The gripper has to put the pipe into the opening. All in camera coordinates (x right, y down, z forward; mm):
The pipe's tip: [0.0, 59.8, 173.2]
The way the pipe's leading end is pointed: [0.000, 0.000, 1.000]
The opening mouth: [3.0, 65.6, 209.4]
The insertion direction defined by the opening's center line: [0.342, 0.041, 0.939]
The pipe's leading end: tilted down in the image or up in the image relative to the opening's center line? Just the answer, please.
up
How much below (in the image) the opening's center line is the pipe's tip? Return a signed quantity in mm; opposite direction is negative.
-4.3
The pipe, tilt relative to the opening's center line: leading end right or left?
left
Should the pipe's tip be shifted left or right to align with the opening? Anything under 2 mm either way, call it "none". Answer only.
left
